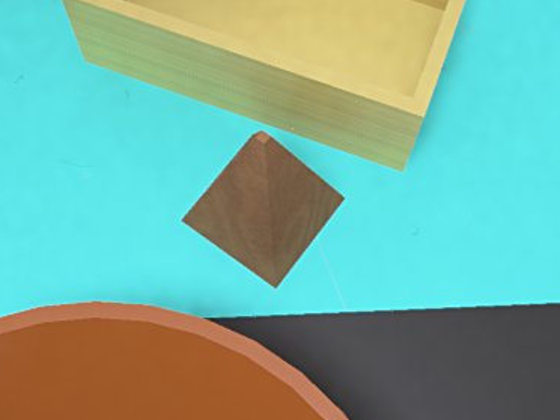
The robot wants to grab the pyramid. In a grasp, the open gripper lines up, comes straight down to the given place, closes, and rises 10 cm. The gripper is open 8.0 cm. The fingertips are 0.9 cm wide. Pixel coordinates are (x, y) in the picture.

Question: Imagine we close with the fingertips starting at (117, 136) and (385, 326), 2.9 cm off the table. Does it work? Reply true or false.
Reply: false
